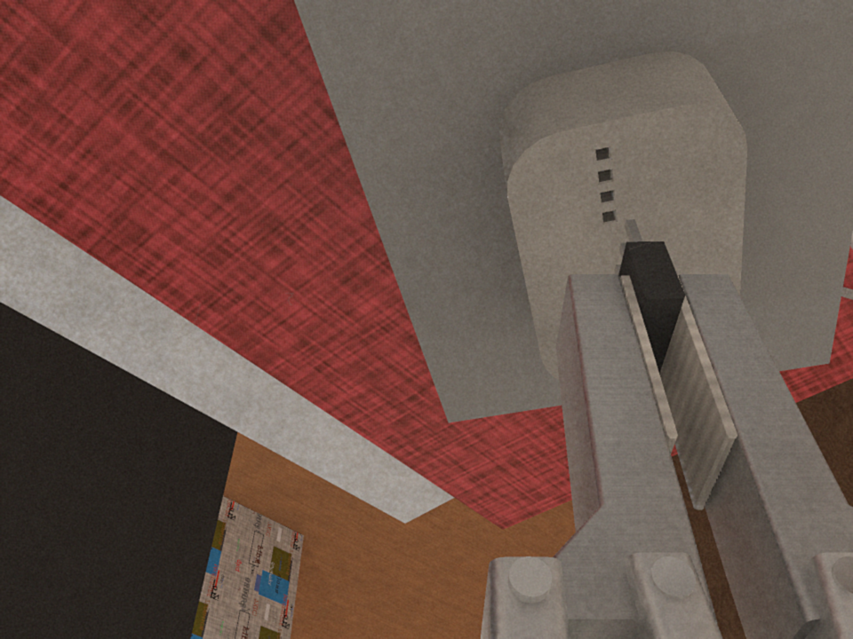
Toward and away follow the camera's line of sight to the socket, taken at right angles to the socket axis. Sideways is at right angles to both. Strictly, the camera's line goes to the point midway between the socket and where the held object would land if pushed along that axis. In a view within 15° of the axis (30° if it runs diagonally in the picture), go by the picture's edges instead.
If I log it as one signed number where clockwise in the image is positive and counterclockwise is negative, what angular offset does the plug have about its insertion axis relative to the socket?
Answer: 14.0°

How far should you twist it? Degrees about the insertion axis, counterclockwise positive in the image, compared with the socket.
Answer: +14.0

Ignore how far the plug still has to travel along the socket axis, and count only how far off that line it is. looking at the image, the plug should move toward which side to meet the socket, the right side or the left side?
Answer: the right side

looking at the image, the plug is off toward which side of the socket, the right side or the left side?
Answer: the left side

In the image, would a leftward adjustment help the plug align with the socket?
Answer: No
